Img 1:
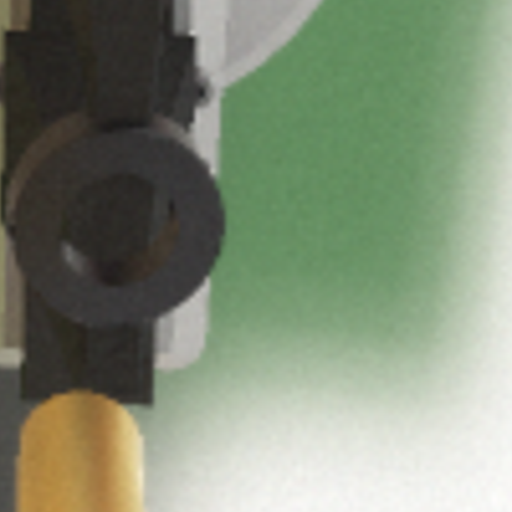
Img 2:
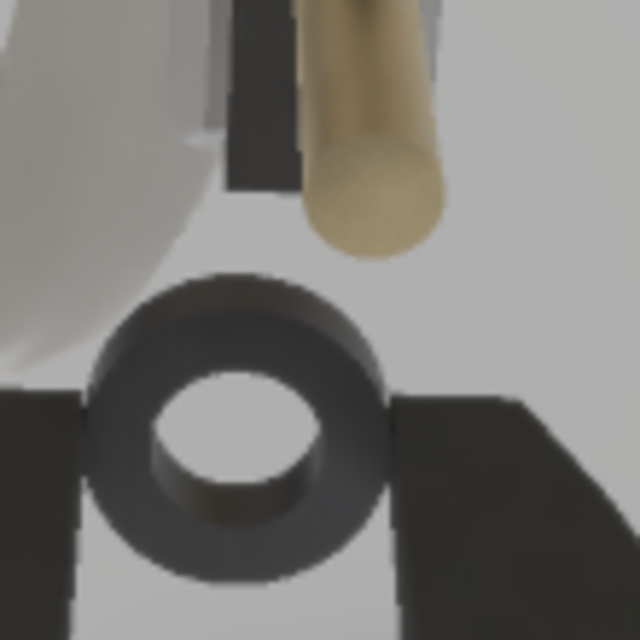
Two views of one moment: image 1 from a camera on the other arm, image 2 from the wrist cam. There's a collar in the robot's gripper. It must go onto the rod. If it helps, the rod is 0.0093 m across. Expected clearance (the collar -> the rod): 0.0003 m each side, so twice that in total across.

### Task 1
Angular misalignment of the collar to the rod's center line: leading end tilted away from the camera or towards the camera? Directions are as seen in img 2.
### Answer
Away

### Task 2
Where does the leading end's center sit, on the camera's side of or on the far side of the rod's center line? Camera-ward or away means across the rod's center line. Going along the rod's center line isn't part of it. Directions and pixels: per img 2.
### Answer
Far side

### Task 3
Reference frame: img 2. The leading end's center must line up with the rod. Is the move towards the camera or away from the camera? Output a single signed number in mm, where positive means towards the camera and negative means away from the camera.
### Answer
2

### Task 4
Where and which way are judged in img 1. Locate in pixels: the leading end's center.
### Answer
(118,230)

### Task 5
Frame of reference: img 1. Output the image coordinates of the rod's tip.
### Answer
(80,446)

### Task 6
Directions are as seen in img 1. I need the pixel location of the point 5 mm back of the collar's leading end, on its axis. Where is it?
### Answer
(111,207)

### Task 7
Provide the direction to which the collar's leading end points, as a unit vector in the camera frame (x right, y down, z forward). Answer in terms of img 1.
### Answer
[0.10, 0.52, -0.85]

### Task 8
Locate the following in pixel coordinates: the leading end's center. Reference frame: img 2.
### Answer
(237,409)

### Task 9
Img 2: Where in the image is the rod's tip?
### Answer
(374,196)

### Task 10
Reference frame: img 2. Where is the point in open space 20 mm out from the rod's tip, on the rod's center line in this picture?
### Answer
(388,353)

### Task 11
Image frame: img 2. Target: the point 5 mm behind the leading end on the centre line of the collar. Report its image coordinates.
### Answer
(236,448)

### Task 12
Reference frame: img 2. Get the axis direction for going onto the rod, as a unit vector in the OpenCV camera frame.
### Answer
[0.00, -0.51, 0.86]

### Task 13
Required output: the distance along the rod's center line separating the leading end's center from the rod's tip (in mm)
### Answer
22 mm

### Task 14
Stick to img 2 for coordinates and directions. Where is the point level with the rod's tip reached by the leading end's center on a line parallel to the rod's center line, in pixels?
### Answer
(237,235)

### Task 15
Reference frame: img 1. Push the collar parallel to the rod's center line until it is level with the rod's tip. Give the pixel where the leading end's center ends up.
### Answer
(124,341)

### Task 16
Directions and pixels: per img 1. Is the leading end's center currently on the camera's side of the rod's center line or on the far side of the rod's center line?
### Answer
Camera's side

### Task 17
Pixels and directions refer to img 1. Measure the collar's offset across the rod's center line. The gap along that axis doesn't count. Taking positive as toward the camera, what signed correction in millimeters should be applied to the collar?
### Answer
-9 mm

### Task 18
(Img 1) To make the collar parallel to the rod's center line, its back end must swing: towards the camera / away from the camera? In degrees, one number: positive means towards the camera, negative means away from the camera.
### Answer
-1
